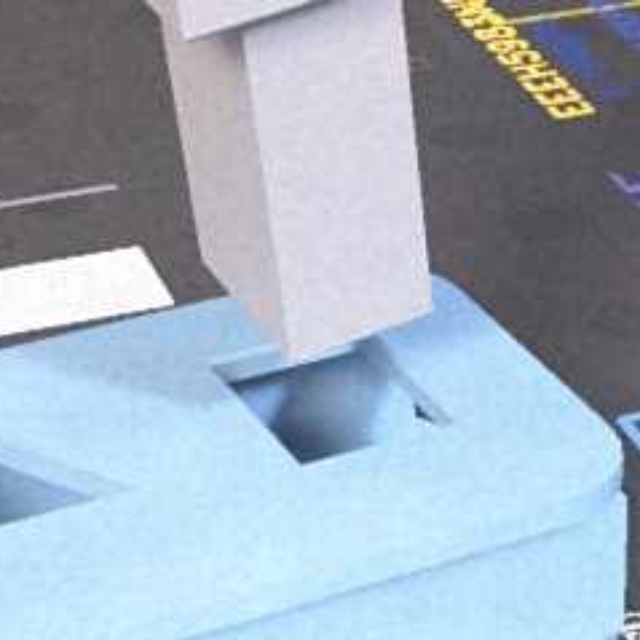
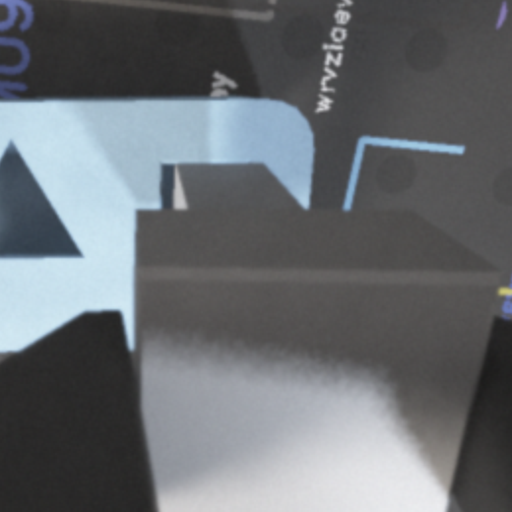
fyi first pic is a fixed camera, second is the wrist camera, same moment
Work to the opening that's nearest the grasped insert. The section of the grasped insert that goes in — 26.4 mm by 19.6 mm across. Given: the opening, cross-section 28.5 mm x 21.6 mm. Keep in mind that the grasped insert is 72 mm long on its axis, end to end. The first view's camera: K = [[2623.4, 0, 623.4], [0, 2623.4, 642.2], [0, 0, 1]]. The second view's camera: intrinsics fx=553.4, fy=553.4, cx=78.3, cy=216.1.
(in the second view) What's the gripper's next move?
Tilt the grasped insert's tail end 6° to the right and 5° toward the top of the picture, pivoting on its tip. Move the grasped insert 3 mm toward the bottom of the picture. Then slide it straight in.

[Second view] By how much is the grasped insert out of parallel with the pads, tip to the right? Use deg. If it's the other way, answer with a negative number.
+7
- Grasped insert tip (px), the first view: (316, 290)
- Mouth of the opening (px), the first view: (332, 390)
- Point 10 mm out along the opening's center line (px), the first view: (329, 321)
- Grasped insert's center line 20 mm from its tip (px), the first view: (297, 155)
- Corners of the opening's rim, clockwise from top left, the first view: (210, 361), (360, 323), (457, 420), (301, 462)
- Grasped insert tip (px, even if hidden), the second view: (215, 217)
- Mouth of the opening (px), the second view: (203, 217)
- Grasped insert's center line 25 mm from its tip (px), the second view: (232, 259)
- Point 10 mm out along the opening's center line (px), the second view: (212, 227)
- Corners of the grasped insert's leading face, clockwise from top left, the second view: (178, 165), (259, 165), (251, 266), (175, 265)
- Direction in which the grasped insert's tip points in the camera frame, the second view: [0.10, -0.32, 0.94]
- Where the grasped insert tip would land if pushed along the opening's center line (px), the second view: (203, 205)
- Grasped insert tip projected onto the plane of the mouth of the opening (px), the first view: (320, 378)

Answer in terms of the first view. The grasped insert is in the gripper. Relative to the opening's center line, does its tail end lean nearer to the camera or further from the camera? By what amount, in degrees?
Nearer, 7°

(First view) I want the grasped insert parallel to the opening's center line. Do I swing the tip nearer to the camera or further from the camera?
Nearer
